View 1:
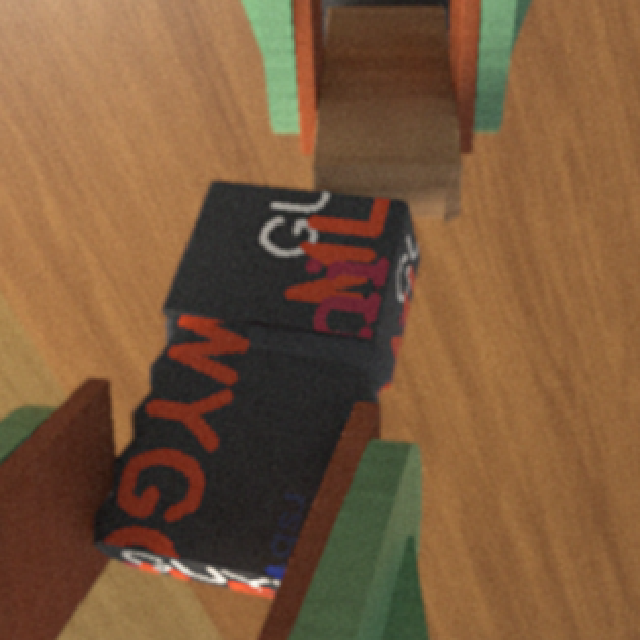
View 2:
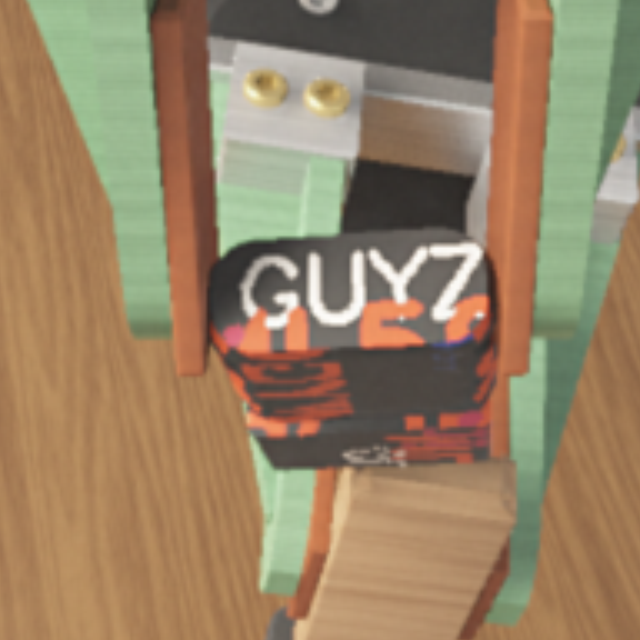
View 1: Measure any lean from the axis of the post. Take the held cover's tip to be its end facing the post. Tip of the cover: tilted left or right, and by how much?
Right by 11°
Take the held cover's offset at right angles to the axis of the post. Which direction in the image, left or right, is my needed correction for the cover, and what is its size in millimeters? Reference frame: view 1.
Right, 8 mm
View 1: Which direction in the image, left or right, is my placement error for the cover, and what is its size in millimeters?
Left, 8 mm
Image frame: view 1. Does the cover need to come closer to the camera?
No.
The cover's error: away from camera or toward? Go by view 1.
Toward the camera.
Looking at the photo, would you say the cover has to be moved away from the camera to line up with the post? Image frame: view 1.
Yes
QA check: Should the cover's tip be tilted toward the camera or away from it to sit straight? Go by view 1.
The tip should be tilted 22° away from the camera.
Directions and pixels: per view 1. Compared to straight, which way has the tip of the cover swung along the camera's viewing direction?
Toward the camera
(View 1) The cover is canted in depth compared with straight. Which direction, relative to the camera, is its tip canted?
Toward the camera
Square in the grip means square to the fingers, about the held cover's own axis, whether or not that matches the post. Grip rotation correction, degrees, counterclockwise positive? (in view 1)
-2°
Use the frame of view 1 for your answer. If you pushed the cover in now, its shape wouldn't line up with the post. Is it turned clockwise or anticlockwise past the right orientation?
It's turned anticlockwise past it.
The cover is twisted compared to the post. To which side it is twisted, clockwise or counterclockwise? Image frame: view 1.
Counterclockwise
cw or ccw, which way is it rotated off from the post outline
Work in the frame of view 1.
ccw
